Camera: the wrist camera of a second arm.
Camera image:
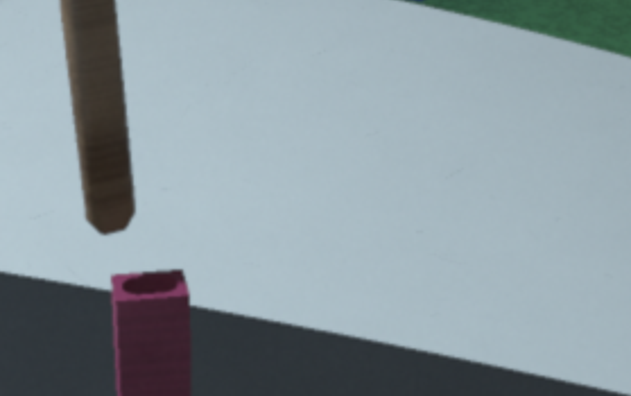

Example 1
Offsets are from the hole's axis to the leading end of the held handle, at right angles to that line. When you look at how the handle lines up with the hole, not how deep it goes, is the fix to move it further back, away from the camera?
No
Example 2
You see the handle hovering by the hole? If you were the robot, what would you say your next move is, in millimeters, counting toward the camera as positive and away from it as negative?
+6.9 mm
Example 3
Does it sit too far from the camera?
Yes.
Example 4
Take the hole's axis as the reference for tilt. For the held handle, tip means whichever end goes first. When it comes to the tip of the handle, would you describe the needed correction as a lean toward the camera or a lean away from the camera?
Toward
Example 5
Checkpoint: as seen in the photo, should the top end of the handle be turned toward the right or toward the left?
right
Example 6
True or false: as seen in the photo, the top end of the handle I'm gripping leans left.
True
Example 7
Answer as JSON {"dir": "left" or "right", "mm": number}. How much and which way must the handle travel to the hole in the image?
{"dir": "right", "mm": 8.2}
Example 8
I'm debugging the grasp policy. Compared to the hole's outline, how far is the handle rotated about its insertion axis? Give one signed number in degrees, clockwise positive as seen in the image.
-13.9°
